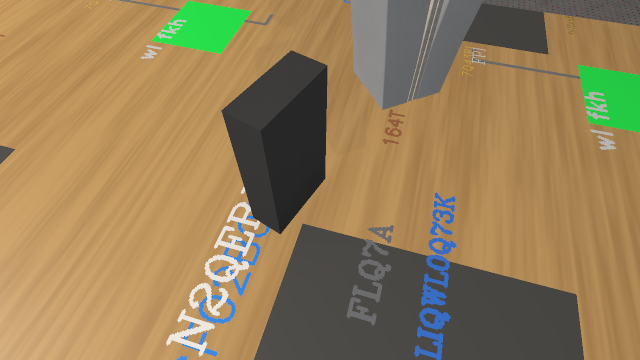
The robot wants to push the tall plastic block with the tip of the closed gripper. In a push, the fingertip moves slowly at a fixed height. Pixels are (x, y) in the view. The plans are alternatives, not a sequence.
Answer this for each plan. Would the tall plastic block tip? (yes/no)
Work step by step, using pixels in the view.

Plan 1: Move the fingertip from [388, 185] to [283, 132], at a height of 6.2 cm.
Center of mass: [285, 152]
The push is 6.2 cm up, and the edge of the base is 1.0 cm past the center of mass.
Tipping takes table friction over about 0.2, and most tables have more.
Answer: yes

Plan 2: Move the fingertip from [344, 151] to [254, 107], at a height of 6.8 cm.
Center of mass: [285, 152]
The push is 6.8 cm up, and the edge of the base is 1.0 cm past the center of mass.
Tipping takes table friction over about 0.1, and most tables have more.
Answer: yes
